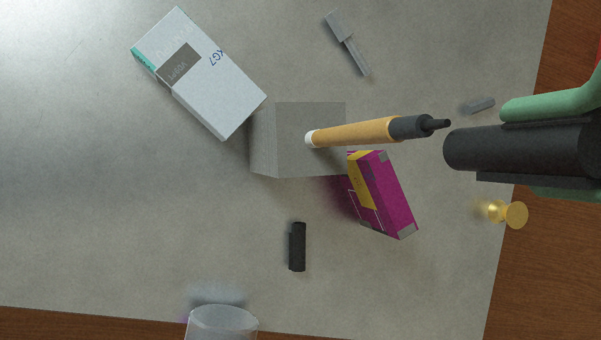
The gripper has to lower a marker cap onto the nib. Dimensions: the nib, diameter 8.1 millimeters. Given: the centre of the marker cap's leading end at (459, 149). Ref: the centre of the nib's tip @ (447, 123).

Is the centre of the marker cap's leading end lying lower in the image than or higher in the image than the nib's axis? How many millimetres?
7.8 mm lower

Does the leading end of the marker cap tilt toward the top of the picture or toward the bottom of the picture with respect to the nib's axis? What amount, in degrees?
0°

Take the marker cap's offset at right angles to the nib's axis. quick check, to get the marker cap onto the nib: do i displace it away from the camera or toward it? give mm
toward the camera, 3.3 mm

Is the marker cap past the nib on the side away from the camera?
Yes

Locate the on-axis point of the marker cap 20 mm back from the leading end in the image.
(518, 148)

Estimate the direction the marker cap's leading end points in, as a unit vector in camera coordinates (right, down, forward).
[-0.29, -0.04, 0.95]

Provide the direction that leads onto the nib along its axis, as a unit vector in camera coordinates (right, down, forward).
[-0.29, -0.04, 0.95]

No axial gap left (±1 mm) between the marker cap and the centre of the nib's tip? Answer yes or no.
yes

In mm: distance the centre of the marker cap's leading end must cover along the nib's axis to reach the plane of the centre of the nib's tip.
0.7 mm

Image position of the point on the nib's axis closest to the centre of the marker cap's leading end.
(449, 122)

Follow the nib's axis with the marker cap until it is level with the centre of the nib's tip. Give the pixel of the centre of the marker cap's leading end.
(458, 149)
